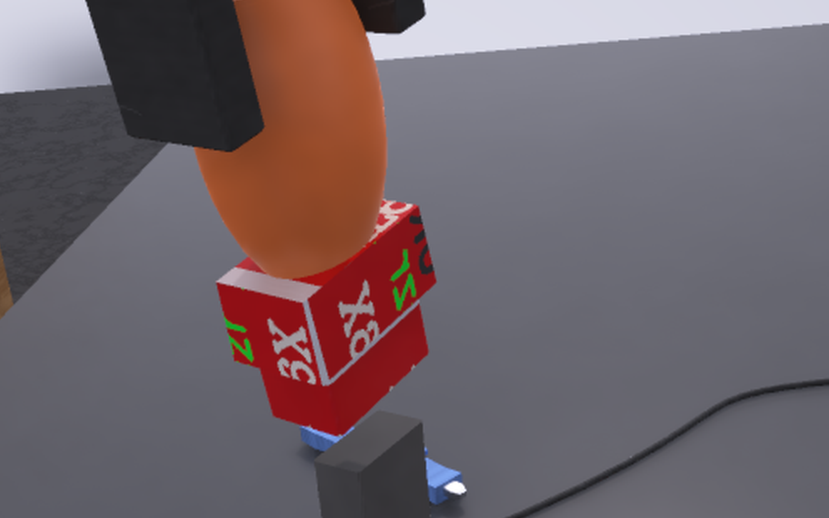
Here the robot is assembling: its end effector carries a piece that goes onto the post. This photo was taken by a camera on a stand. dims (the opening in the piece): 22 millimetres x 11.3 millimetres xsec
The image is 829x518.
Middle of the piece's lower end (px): [352, 384]
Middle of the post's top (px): [368, 440]
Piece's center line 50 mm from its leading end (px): [287, 110]
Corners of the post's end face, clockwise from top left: [312, 460], [378, 409], [423, 420], [358, 472]
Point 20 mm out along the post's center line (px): [357, 335]

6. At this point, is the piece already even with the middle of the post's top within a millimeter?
No
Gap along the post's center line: 12.6 mm
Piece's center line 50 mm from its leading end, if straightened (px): [317, 88]
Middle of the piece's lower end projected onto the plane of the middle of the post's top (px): [359, 449]

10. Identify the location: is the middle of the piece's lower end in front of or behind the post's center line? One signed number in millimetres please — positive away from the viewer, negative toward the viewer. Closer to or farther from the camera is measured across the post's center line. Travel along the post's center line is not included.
-3.1

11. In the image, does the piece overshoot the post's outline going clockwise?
Yes.

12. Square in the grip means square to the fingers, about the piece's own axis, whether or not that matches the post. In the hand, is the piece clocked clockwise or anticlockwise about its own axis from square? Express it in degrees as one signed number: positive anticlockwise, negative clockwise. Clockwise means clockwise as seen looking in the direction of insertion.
0

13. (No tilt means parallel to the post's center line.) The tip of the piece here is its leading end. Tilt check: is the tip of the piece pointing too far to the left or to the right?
right

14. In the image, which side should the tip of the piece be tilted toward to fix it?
Left

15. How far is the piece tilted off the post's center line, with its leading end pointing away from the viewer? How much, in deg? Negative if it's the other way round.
9

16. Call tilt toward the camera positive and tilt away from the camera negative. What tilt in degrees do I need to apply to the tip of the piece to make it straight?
+9°
